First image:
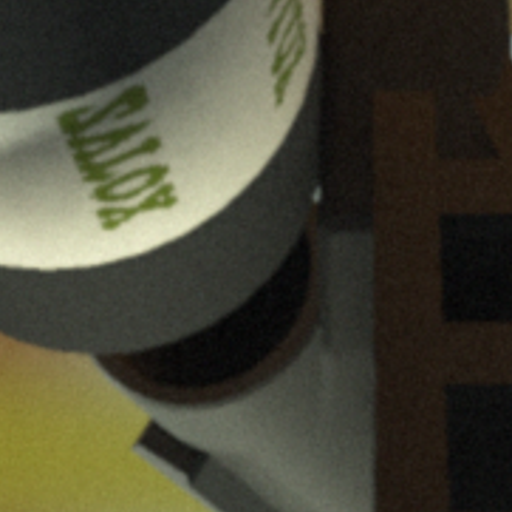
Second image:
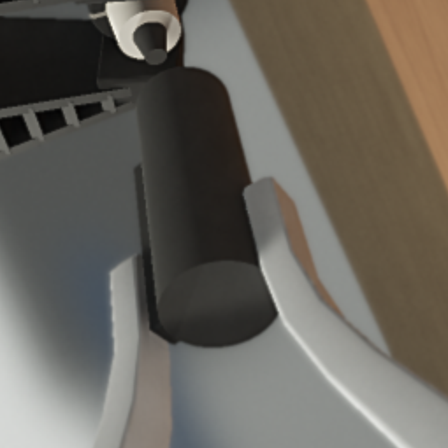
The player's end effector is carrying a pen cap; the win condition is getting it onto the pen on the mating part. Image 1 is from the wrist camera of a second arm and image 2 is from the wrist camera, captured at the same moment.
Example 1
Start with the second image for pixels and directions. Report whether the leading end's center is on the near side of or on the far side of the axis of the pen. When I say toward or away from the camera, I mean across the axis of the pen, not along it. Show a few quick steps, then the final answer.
The second image: leading end at (182, 106), pen at (156, 56)
The first image: leading end at (200, 275), pen at (140, 232)
Let g be the gap along the axis, d the offset away from the second image's camera, and s the offset to the right in the second image
s ≈ 2.0 mm
In the second image it looks 10.0 mm out along the axis: 0.71 g + 0.7 d - 0.01 s = 10.0
In the first image it looks 2.6 mm across the axis (right is positive): -0.9 d + 0.44 s = 2.6
Solving: g = 16.0 mm, d = -1.9 mm
Final answer: Near side
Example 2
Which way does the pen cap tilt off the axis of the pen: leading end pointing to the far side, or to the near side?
Far side
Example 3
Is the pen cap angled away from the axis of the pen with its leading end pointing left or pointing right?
Right
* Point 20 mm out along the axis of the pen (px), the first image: (172, 318)
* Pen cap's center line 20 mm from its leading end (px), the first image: (289, 370)
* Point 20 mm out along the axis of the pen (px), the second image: (179, 132)
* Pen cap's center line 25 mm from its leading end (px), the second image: (198, 191)
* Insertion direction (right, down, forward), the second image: [-0.19, -0.77, 0.60]
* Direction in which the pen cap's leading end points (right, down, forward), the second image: [-0.05, -0.62, 0.78]
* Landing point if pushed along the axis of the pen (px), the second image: (163, 46)
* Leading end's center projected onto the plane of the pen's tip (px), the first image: (179, 200)
